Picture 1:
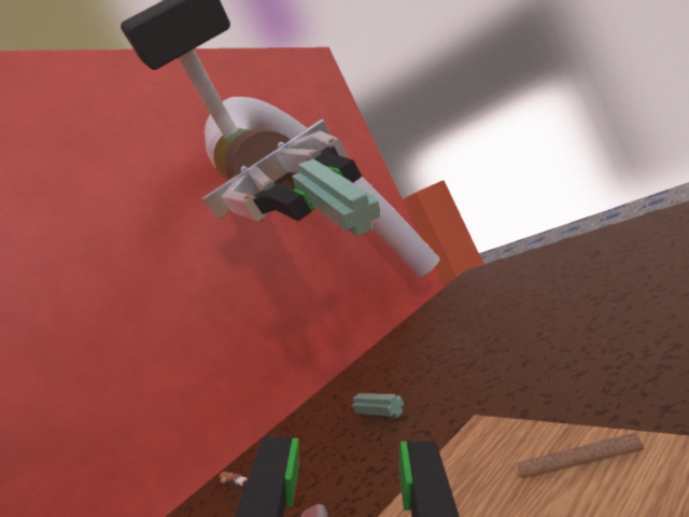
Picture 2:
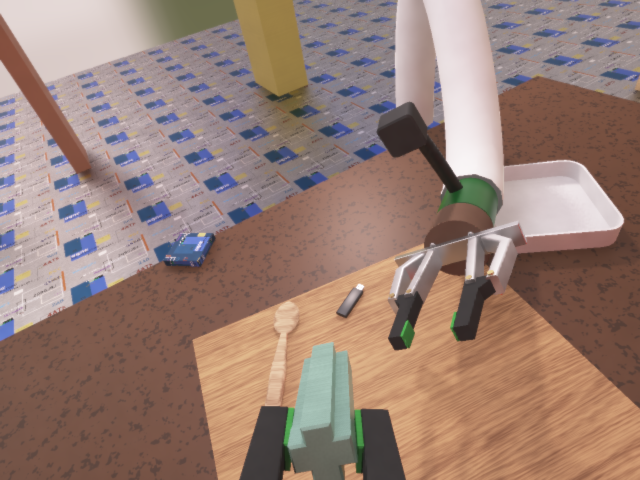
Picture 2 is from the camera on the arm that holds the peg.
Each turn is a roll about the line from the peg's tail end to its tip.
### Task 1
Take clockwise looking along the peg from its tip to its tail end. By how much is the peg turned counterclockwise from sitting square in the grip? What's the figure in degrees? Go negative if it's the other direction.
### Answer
-14

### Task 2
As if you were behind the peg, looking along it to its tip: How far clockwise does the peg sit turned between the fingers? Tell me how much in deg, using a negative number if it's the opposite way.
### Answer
-14

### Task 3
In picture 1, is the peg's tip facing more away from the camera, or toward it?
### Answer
toward

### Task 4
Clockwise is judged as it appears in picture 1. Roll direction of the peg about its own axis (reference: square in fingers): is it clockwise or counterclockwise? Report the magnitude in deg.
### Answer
clockwise, 14°
